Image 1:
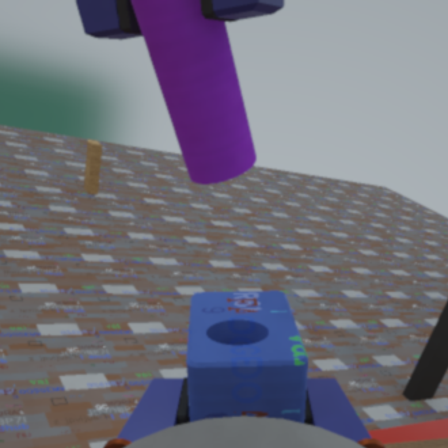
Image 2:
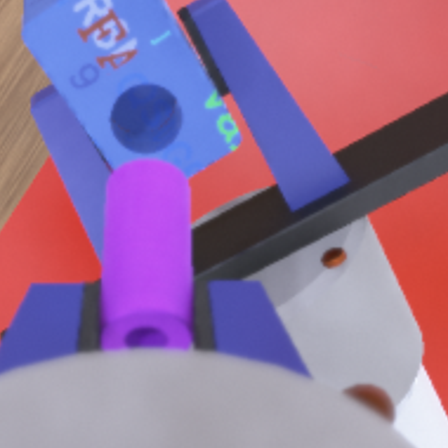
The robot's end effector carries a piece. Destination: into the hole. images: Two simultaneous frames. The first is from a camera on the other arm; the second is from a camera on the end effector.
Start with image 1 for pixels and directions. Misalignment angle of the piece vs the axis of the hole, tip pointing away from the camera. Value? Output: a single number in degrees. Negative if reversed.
14
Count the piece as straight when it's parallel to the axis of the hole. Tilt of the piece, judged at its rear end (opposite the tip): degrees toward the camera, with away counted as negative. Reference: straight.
14°
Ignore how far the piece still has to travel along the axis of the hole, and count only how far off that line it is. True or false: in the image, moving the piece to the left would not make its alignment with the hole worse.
False
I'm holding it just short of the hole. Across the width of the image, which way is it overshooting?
To the left.
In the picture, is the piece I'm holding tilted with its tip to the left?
No
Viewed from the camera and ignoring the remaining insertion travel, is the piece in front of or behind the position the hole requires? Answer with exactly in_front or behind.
behind
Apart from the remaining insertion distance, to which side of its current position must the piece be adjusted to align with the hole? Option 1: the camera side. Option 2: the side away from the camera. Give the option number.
1
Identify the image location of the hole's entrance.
[237, 331]
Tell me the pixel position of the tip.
[222, 166]
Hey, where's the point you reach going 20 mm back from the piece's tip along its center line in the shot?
[186, 37]
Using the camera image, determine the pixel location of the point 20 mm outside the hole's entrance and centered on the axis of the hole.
[236, 232]
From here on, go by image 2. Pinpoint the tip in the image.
[147, 190]
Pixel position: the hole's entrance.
[146, 119]
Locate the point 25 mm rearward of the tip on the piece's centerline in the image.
[146, 320]
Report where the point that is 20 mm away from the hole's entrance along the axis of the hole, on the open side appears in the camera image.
[158, 161]
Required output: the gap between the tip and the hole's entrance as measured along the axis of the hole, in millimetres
31.1 mm
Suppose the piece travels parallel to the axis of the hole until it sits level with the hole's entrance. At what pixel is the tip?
[131, 120]
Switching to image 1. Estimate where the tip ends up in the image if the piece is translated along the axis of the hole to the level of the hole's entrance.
[226, 329]
